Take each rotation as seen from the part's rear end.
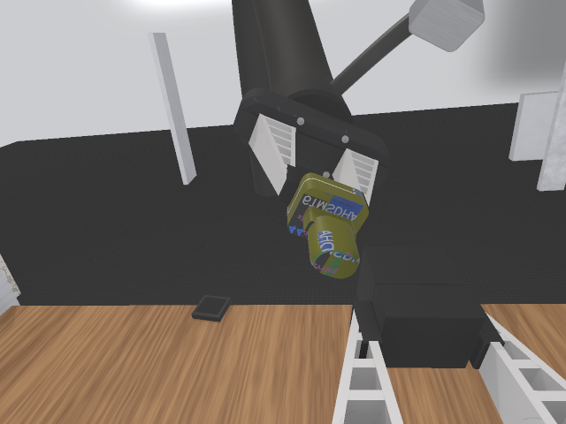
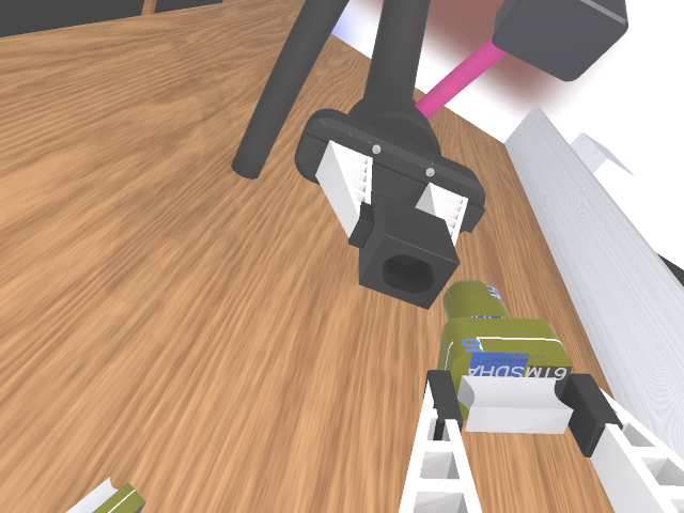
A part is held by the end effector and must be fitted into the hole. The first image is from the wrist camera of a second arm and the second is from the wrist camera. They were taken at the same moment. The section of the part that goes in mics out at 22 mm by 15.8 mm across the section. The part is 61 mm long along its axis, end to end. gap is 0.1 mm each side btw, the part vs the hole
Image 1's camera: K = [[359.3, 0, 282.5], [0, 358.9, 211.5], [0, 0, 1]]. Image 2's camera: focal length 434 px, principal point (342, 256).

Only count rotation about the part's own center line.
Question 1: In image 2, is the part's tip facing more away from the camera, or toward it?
Away
